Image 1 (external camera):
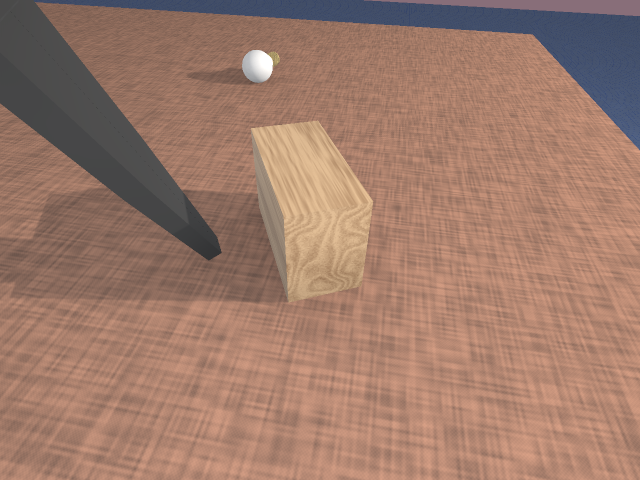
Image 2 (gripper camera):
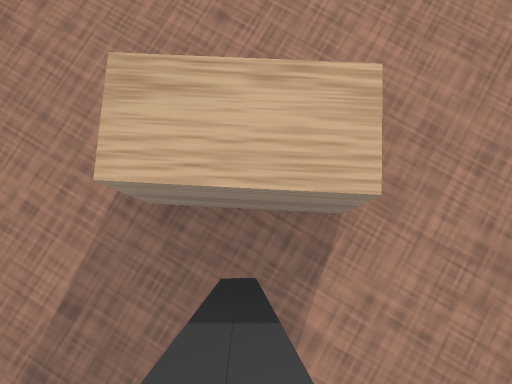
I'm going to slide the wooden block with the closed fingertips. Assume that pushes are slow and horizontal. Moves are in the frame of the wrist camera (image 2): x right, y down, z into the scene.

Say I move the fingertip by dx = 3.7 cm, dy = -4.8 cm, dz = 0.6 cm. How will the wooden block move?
It slides, and turns counterclockwise by about 25° (seen from above).

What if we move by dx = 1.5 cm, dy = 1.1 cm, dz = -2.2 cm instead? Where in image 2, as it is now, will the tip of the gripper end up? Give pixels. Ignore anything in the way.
(284, 334)

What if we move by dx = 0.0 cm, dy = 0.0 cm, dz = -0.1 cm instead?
(239, 286)
